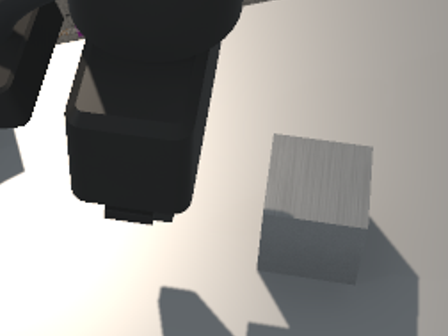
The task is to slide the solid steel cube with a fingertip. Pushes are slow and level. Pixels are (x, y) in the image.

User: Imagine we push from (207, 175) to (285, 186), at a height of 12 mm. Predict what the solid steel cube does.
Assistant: It slides, and turns clockwise by about 20° (seen from above).
